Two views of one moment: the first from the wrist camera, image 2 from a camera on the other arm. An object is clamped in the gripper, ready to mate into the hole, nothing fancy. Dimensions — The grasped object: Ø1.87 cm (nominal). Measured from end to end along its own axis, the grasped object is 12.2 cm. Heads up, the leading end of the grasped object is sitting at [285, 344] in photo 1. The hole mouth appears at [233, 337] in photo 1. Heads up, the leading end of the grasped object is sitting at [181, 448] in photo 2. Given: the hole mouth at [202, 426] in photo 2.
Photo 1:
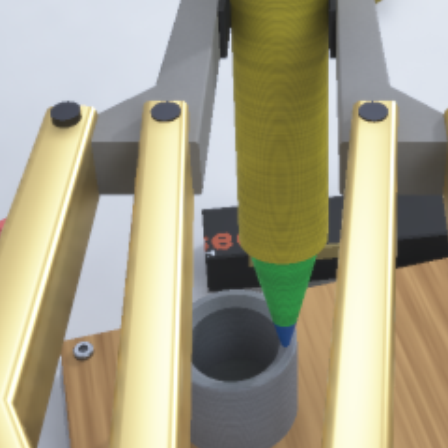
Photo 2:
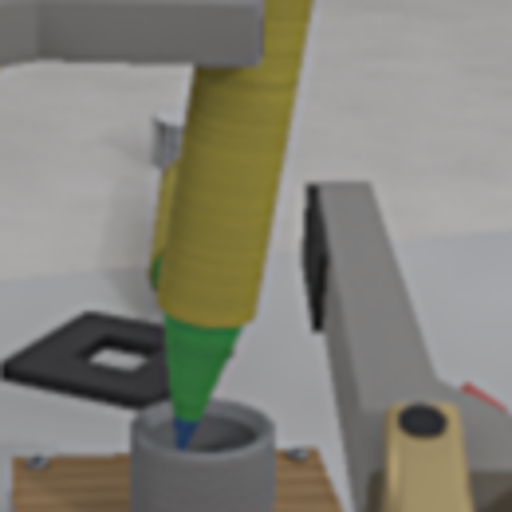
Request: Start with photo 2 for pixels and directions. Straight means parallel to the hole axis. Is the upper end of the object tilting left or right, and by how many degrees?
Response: Right, 9 degrees
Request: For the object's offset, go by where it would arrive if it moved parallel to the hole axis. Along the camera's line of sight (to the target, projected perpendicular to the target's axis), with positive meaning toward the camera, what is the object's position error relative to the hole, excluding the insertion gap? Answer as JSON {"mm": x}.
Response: {"mm": 11}
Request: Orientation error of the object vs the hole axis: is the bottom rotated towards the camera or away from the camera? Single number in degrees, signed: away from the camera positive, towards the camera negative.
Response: 1
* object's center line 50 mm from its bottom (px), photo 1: [282, 149]
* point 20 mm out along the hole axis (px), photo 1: [229, 273]
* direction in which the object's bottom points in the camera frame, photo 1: [0.00, 0.91, 0.41]
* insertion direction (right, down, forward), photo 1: [0.00, 0.84, 0.54]
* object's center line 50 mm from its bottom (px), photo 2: [224, 198]
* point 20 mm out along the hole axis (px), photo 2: [203, 329]
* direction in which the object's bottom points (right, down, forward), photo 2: [-0.14, 0.93, 0.33]
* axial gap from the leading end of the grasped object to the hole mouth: 0 mm
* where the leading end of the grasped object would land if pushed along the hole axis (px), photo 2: [181, 450]
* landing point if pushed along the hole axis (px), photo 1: [285, 344]
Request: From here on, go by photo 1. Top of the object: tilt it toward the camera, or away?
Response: Toward
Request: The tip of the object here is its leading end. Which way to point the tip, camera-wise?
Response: Away from the camera.
